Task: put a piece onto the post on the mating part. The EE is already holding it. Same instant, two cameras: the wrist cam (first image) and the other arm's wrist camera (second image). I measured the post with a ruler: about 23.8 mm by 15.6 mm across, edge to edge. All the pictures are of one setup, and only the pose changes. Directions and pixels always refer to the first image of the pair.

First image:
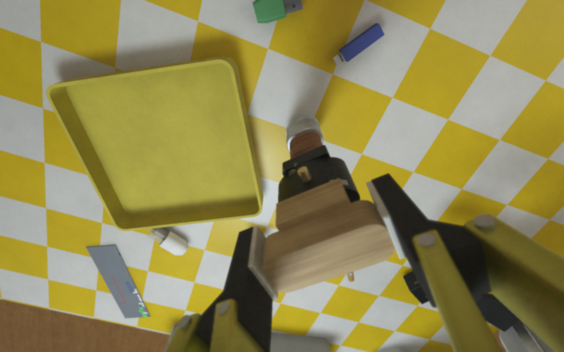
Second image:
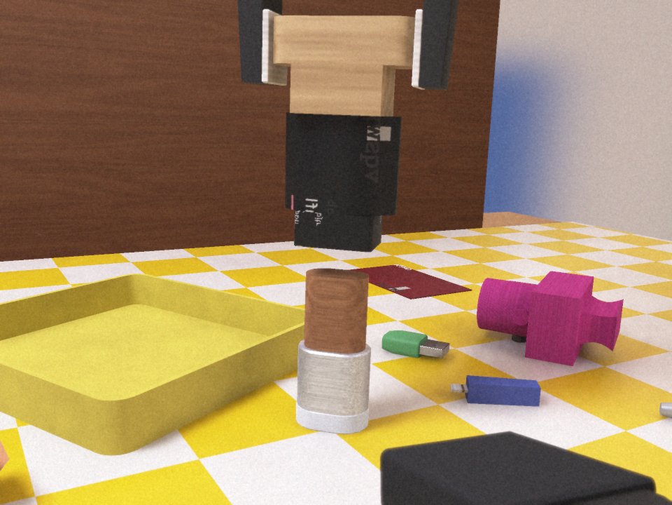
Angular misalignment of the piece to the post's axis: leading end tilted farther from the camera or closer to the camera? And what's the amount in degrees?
0°
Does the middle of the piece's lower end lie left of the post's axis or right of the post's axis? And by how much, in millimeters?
0 mm
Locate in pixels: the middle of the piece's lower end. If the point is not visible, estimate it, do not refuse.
x=309, y=167
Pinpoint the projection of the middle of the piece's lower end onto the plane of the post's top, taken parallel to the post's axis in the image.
x=308, y=159

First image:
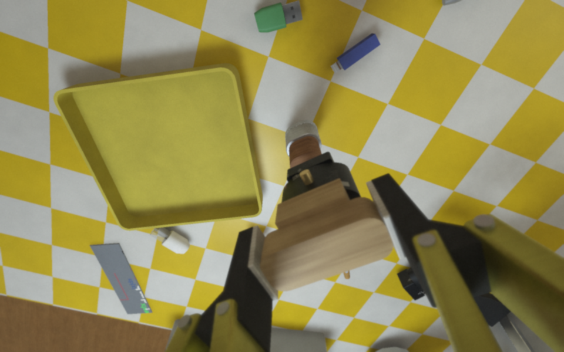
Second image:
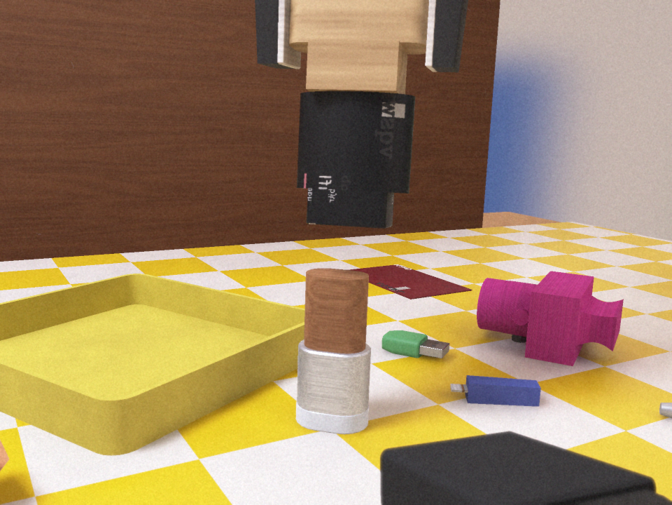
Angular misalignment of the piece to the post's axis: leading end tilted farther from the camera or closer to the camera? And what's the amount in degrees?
farther, 6°
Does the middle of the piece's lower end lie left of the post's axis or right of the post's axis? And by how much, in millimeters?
right, 4 mm
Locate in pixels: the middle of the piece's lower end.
x=314, y=174
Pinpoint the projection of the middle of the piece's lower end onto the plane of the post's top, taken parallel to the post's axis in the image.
x=311, y=160
